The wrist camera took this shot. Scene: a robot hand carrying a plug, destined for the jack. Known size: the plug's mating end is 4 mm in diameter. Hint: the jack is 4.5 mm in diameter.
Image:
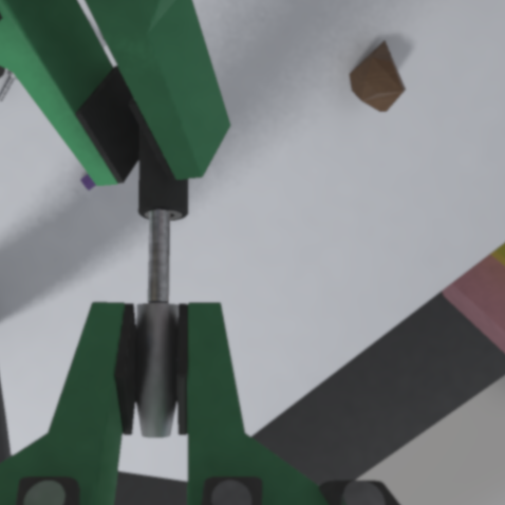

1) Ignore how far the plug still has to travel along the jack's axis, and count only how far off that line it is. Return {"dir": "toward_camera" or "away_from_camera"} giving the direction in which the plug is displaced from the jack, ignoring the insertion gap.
{"dir": "toward_camera"}
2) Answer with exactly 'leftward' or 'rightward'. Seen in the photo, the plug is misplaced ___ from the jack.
leftward
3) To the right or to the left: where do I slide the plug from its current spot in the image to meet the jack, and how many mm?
To the right, 1 mm
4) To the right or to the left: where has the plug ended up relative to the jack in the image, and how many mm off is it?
To the left, 1 mm
